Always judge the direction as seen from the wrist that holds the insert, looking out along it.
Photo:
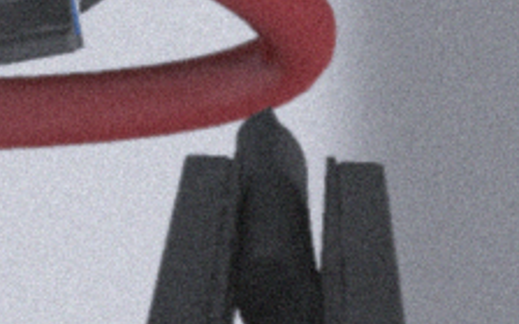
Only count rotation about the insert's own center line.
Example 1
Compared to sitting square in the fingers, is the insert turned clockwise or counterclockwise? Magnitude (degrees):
29 degrees counterclockwise
